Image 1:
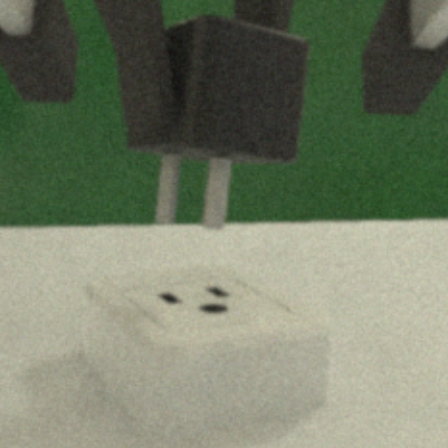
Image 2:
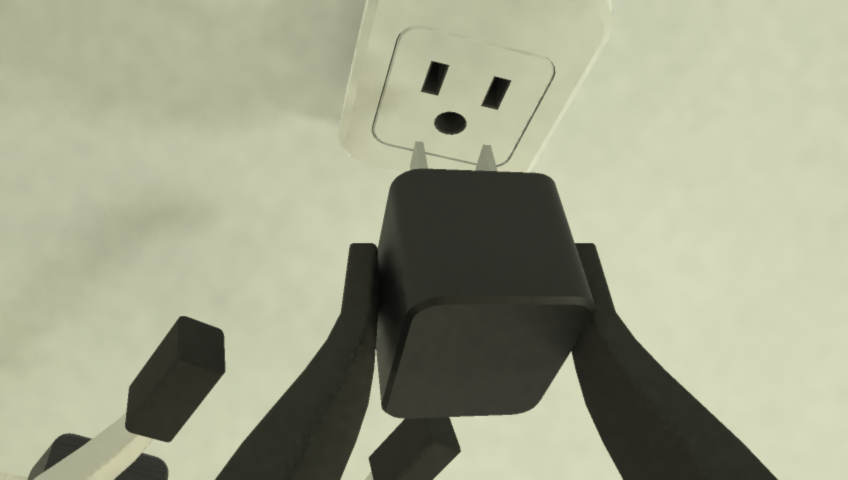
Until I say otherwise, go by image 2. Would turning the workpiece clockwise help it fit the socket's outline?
Yes.
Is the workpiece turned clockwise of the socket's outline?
No.
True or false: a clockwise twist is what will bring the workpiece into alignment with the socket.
True
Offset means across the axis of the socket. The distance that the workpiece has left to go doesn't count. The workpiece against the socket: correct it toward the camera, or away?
toward the camera
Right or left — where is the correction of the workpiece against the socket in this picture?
Right
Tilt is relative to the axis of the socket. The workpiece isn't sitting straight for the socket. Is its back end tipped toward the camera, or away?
Toward
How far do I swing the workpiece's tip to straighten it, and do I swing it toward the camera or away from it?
4°, toward the camera
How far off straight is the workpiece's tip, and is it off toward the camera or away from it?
4°, away from the camera
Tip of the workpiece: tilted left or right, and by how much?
Left by 11°
